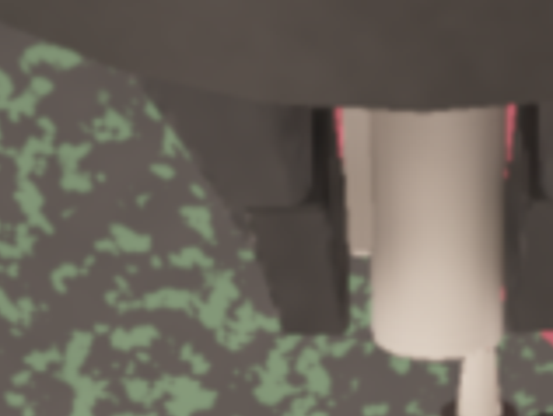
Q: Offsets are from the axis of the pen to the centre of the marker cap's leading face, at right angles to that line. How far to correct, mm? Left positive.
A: -5 mm

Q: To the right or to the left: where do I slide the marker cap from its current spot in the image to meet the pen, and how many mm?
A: To the right, 5 mm

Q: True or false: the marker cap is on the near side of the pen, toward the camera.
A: False
